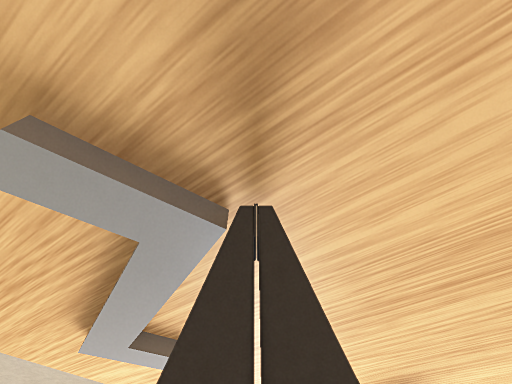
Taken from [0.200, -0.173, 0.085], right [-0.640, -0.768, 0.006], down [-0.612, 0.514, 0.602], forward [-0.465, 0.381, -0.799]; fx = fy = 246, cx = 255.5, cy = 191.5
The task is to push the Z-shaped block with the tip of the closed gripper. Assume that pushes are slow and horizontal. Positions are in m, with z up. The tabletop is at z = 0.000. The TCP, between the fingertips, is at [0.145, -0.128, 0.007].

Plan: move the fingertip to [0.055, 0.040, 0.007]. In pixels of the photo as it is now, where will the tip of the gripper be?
[172, 368]

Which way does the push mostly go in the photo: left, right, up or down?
down

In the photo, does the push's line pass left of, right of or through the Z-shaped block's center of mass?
Right of it

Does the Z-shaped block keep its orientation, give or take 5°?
No
